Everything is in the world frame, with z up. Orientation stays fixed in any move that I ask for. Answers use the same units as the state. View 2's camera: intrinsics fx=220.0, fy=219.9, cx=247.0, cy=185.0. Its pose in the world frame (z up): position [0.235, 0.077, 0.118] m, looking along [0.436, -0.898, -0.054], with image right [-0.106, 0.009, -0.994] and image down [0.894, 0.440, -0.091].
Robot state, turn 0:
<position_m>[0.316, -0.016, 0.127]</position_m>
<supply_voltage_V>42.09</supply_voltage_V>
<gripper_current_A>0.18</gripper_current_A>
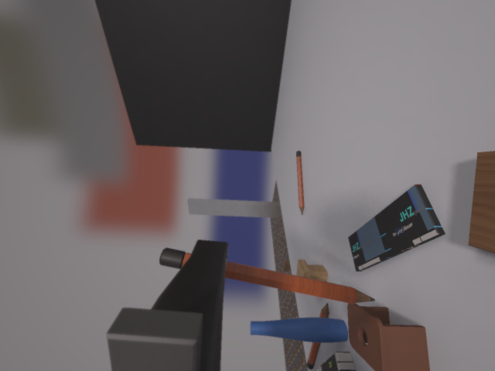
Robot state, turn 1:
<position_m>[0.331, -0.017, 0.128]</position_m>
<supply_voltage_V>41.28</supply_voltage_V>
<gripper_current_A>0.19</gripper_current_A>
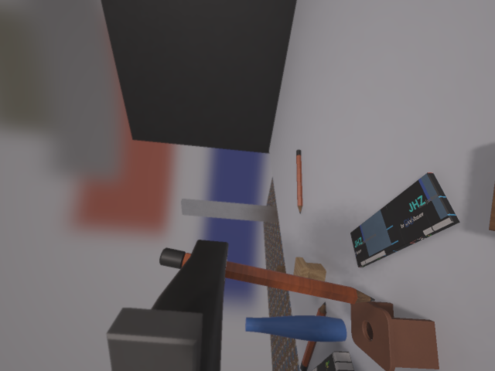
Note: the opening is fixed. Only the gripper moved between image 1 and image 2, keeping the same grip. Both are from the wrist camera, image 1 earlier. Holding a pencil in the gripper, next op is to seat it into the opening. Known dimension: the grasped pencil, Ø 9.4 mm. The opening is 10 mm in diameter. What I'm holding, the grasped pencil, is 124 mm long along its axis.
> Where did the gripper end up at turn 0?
[0.316, -0.016, 0.127]
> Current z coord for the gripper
0.128 m
